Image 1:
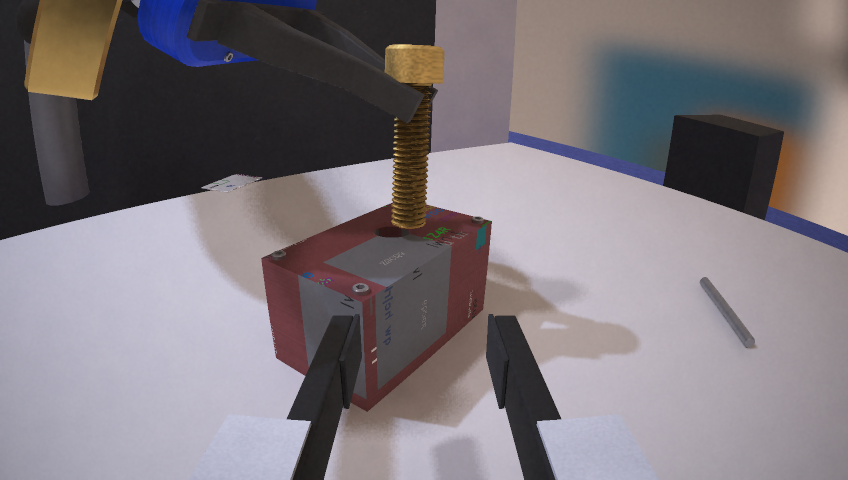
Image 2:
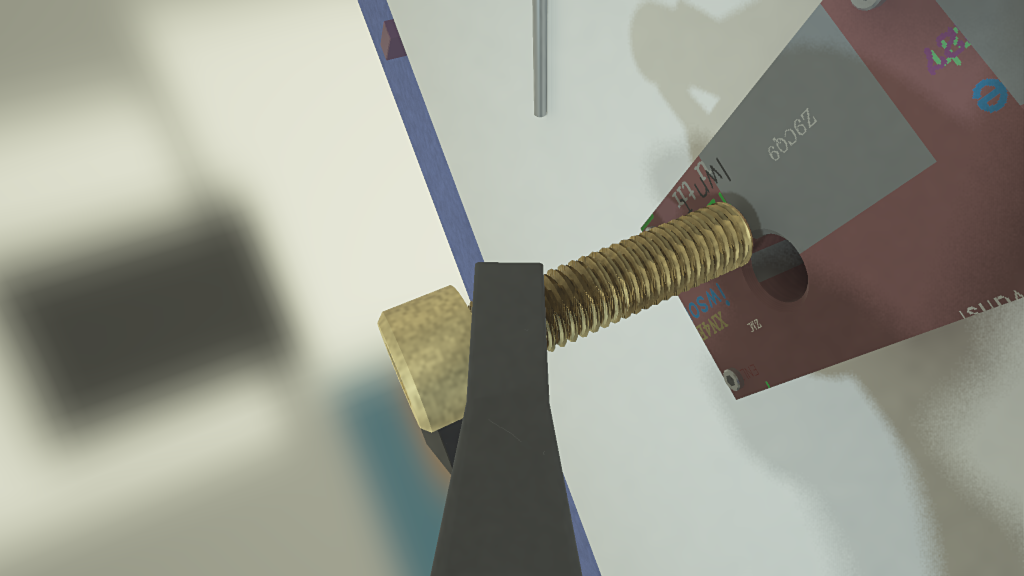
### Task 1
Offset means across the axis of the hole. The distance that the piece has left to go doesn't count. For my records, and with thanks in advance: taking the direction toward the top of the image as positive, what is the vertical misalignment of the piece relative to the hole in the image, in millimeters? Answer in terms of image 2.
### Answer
+11.4 mm
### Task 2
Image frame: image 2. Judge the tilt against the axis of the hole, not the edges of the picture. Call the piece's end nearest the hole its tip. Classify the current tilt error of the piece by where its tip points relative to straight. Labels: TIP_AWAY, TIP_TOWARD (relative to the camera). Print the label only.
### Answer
TIP_TOWARD
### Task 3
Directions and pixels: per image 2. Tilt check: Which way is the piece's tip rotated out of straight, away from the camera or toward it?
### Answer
The tip is rotated 2° toward the camera.
